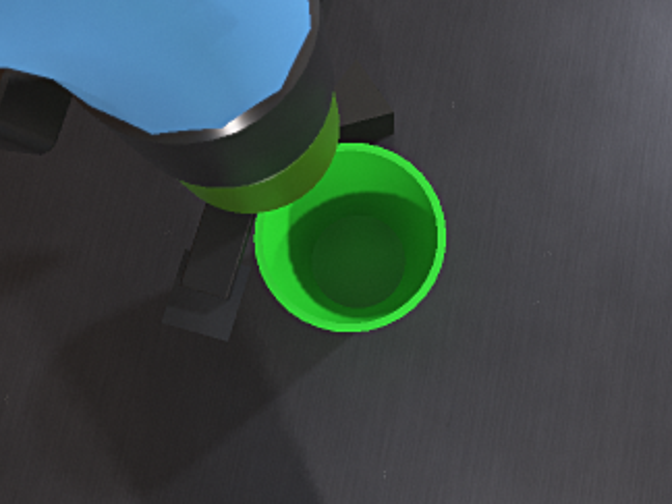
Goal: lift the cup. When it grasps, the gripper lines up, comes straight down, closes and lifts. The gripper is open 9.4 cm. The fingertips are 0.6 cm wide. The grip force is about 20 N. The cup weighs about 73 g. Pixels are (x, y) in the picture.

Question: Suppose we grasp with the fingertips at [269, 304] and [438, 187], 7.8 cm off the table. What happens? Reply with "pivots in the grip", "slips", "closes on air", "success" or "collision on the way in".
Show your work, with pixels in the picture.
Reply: Way in: clear.
The fingers overlap it by 1.7 cm from their tips.
Width at the pads: 8.2 cm
Once gripped, the pads press on it about 5° from head-on.
Weight: about 73 g
Center of mass: [355, 251], 0.2 cm horizontally from the middle of where it's gripped
The pads can hold that.
Answer: success
